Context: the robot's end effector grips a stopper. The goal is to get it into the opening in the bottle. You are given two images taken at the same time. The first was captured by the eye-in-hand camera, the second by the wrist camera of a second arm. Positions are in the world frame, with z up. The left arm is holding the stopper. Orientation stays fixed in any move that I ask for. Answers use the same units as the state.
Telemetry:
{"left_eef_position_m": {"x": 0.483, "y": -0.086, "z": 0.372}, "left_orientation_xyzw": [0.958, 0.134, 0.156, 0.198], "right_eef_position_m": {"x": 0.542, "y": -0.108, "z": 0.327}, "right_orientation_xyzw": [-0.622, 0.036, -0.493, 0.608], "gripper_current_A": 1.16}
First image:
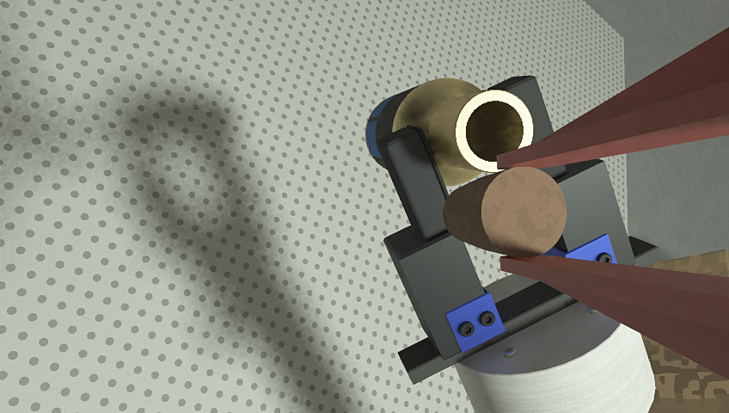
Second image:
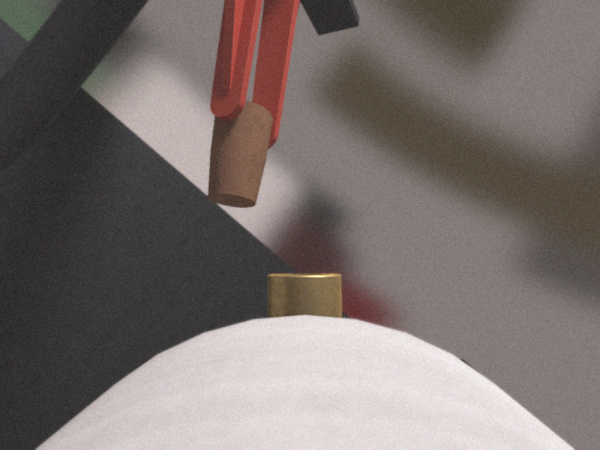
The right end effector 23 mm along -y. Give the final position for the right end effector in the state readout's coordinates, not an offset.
{"x": 0.542, "y": -0.131, "z": 0.327}
